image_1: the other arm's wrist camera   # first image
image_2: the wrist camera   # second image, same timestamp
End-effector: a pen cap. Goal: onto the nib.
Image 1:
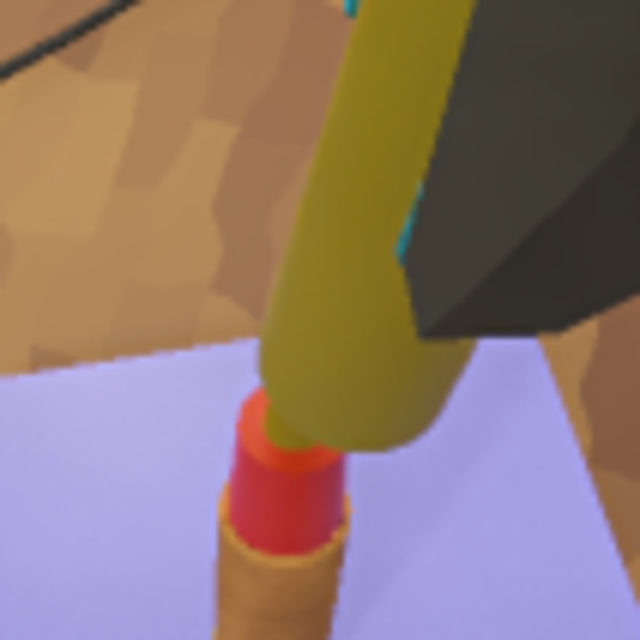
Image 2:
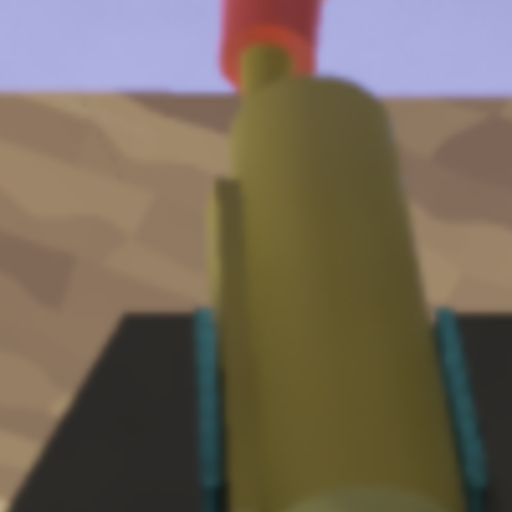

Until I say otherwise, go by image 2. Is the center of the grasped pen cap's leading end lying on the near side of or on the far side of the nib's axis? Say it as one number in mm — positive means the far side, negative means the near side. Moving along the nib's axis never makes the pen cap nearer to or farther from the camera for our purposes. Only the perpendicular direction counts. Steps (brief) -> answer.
Image 2: leading end at (311, 140), nib at (262, 123)
Image 1: leading end at (353, 367), nib at (300, 362)
Let g be the gap along the axis, d the offset away from image 2's camera, and s the offset to the right in image 2
s ≈ 5.2 mm
In image 2 it looks 1.3 mm out along the axis: 0.67 g + 0.74 d - 0.01 s = 1.3
In image 1 it looks 4.5 mm across the axis (right is positive): -0.97 d + 0.24 s = 4.5
Solving: g = 5.7 mm, d = -3.4 mm
Answer: -3.4
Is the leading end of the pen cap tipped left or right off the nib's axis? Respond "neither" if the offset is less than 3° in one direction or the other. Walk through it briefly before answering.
Leading end at (311, 140)
30 mm back along its center line: (336, 345)
If it were straight, that would be at (299, 370)
The difference has a component of 34.5 px right
At about 11.37 px/mm, that's 34.5 / 11.37 = 3.0 mm
Its back end leans asin(3.0 / 30) = 6° that way, so its leading end points left
Answer: left
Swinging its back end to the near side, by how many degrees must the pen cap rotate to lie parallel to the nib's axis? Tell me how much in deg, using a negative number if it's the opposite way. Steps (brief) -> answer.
If it were straight, the pen cap would be seen about 43° from end-on
It's seen about 37° from end-on
Its back end leans 43 - 37 = 6° to the near side, so its leading end points to the far side
Answer: -6
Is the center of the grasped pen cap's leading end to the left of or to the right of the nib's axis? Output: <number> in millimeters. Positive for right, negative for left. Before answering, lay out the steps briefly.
Leading end at (311, 140), nib at (262, 123)
Gap along the axis ≈ 5.8 mm
Pushed straight on, it lands at (313, 102)
Its miss has a component of 50.0 px right
Scale that way ≈ 9.57 px/mm
Offset = 50.0 / 9.57 = 5.2 mm
Answer: 5.2
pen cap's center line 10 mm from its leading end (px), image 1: (380, 301)
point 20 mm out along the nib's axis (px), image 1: (317, 209)
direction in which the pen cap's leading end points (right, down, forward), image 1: [-0.17, 0.39, 0.91]
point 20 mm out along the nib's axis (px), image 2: (250, 262)
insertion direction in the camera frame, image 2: [0.10, -0.60, 0.79]
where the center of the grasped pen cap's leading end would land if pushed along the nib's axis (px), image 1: (347, 406)
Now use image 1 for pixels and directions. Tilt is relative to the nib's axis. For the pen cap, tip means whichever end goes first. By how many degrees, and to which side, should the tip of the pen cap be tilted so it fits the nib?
8° to the right
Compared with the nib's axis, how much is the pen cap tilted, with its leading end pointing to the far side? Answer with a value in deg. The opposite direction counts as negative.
4
